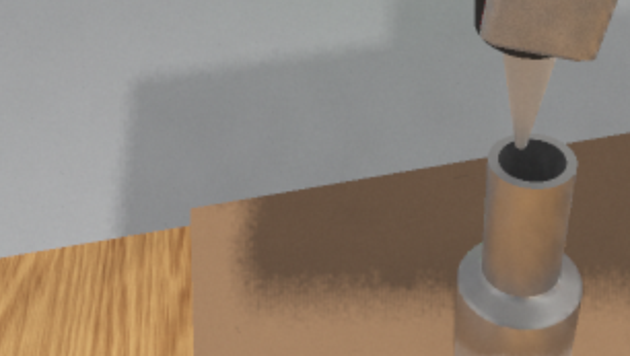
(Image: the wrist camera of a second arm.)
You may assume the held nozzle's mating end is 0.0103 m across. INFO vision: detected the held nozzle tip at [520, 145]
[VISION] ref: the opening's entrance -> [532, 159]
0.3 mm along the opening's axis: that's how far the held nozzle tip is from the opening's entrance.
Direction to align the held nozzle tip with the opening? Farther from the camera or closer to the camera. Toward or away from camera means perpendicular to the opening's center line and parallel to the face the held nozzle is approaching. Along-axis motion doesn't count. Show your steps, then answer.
Lower end at [520, 145], opening at [532, 159]
Gap along the axis ≈ 0.3 mm
Pushed straight in, it lands at [520, 146]
Its miss has a component of 12.3 px farther from the camera
Scale that way ≈ 3.45 px/mm
Offset = 12.3 / 3.45 = 3.6 mm
=> closer
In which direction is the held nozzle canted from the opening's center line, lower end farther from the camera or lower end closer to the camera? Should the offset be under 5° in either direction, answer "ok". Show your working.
If it were straight, the held nozzle would be seen about 52° from end-on
It's seen about 44° from end-on
Its upper end leans 52 - 44 = 8° closer to the camera, so its lower end points farther from the camera
=> farther
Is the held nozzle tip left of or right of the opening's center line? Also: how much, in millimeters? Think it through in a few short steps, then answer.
Lower end at [520, 145], opening at [532, 159]
Gap along the axis ≈ 0.3 mm
Pushed straight in, it lands at [520, 146]
Its miss has a component of 12.8 px left
Scale that way ≈ 5.65 px/mm
Offset = 12.8 / 5.65 = 2.3 mm
=> left, 2.3 mm
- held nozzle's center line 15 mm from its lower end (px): [526, 83]
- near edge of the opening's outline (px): [530, 181]
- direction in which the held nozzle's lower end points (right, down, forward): [0.06, 0.68, 0.73]
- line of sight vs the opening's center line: 51°
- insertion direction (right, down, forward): [0.04, 0.78, 0.62]
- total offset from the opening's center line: 4.2 mm
